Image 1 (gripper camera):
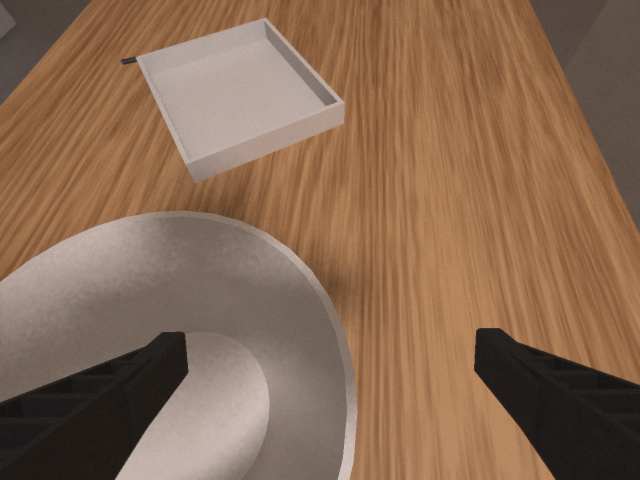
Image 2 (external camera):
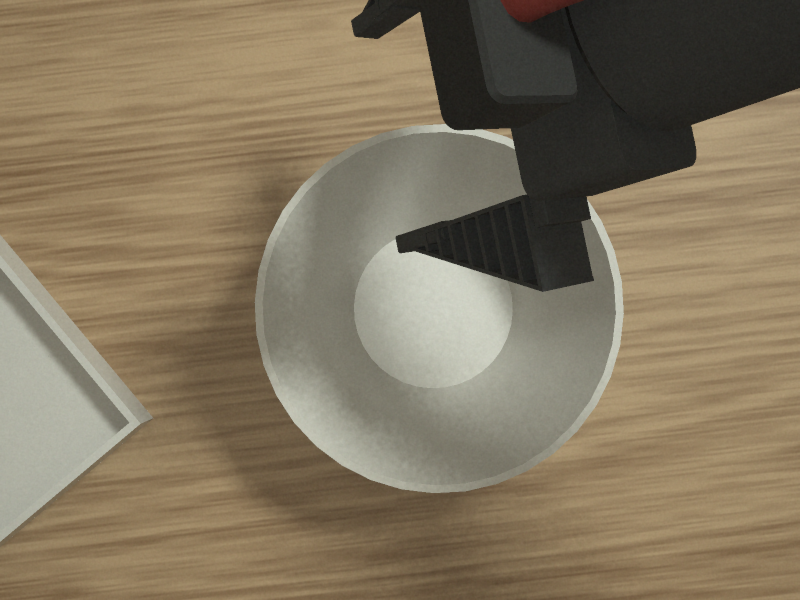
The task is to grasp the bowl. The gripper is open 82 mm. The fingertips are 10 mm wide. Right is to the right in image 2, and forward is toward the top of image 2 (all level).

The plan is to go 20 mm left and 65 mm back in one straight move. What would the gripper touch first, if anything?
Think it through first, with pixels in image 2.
Path of the gripper's tip: (386, 136) to (336, 294)
Height above the table: 97 mm to 97 mm
Nothing is in the way.
Answer: Nothing
